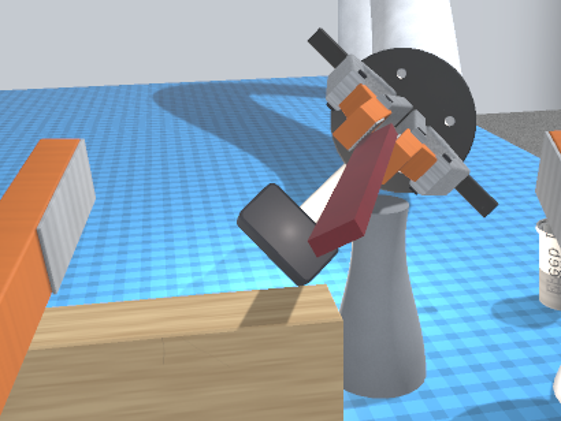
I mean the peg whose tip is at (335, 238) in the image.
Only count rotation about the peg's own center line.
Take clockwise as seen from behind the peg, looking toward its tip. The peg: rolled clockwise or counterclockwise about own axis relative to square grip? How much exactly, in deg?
18° counterclockwise
